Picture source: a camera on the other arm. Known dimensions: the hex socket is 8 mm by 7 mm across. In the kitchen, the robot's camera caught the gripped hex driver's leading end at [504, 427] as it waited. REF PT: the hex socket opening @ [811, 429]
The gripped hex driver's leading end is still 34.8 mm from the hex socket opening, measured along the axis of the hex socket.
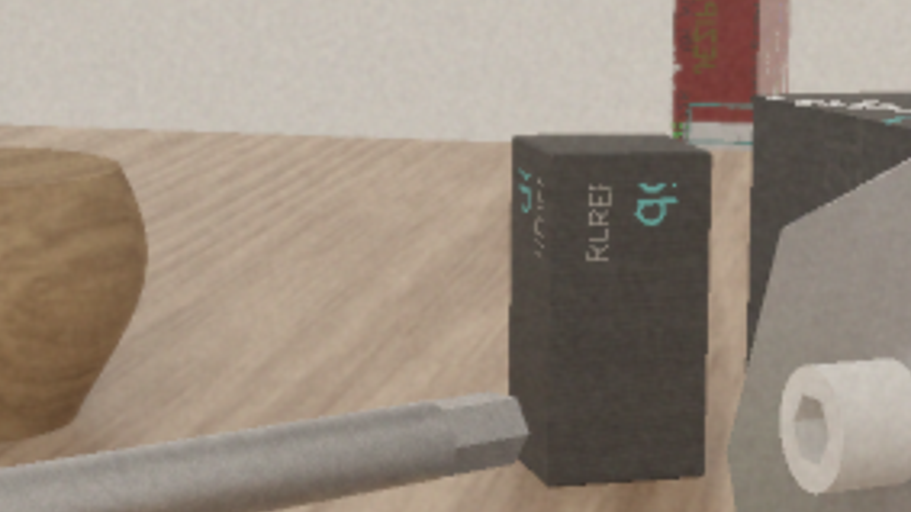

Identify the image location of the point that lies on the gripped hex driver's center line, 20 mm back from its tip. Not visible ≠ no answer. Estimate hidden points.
[345, 455]

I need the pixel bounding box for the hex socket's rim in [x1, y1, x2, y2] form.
[793, 394, 828, 464]

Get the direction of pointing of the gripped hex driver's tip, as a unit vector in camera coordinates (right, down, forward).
[0.59, -0.06, 0.81]

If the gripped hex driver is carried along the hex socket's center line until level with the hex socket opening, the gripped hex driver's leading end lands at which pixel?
[812, 397]

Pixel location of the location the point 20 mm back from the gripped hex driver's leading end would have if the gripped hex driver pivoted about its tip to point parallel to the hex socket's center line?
[306, 446]

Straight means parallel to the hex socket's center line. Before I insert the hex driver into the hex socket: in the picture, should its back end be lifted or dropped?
Lifted

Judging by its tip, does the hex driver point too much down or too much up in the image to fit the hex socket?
up

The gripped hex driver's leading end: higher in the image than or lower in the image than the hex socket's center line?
higher

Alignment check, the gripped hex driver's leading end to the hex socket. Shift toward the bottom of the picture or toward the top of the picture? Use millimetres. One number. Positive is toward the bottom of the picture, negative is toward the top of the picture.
+3.4

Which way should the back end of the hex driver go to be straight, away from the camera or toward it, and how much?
Away from the camera, 21 degrees.

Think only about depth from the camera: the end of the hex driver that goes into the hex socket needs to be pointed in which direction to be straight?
Toward the camera

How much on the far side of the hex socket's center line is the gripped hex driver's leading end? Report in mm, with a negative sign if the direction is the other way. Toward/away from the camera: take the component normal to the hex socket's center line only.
-0.9
